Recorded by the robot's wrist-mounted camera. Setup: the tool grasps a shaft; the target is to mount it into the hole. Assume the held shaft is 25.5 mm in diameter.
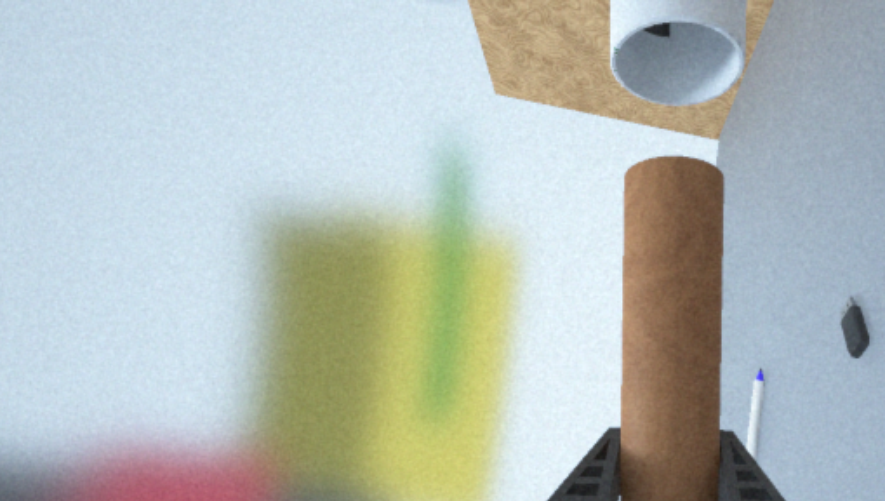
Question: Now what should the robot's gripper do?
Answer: Shift the shaft 17.1 mm towards the camera. Then slide it straight in.

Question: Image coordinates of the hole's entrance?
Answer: (677, 67)

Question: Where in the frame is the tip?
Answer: (673, 180)

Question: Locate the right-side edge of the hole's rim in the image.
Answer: (739, 68)

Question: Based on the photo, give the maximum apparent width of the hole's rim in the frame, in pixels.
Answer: 124 px

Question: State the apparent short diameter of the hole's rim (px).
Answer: 82 px

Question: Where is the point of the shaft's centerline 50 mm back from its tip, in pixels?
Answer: (671, 377)

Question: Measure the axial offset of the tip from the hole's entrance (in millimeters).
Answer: 17.2 mm

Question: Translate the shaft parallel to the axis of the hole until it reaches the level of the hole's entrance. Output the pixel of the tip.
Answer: (674, 111)
